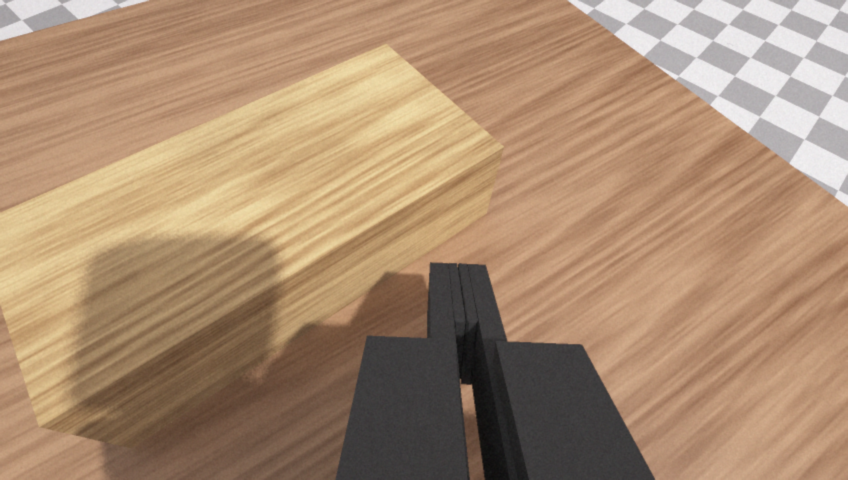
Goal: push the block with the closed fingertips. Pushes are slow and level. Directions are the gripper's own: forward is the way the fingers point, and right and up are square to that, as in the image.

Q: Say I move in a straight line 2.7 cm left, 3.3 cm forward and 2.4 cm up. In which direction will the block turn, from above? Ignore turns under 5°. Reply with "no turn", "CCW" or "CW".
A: CCW
